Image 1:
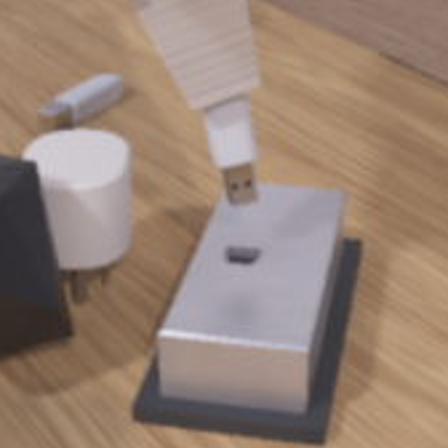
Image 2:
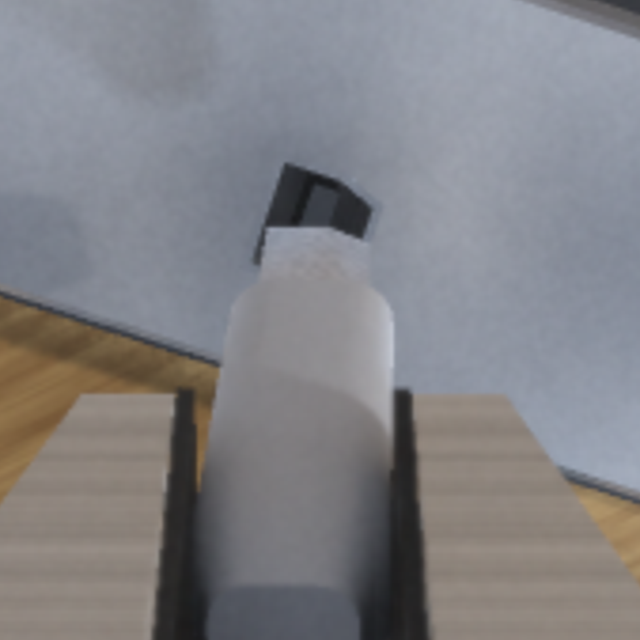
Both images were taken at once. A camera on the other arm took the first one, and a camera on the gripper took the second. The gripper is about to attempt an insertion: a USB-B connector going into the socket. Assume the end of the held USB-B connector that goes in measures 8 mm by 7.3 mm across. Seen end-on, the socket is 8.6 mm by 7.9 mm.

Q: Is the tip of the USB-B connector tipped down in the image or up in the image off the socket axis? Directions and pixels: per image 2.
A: up
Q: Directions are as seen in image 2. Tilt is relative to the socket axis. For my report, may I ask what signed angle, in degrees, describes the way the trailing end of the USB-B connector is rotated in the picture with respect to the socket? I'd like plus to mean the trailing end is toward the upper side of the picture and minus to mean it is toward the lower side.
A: -11°
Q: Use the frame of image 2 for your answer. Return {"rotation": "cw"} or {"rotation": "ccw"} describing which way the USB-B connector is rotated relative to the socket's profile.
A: {"rotation": "ccw"}
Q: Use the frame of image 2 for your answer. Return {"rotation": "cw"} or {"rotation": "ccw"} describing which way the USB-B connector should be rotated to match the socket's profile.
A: {"rotation": "cw"}
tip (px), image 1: [243, 199]
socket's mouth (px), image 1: [242, 255]
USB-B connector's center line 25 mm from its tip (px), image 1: [225, 110]
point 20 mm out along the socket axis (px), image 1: [243, 188]
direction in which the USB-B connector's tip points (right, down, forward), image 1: [0.16, 0.91, 0.39]
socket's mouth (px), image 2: [314, 228]
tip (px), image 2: [318, 277]
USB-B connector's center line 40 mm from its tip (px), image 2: [289, 598]
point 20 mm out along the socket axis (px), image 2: [318, 290]
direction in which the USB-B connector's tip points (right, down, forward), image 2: [0.04, -0.27, 0.96]
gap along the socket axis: 16.8 mm
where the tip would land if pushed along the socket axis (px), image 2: [315, 226]
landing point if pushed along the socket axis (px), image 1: [242, 256]
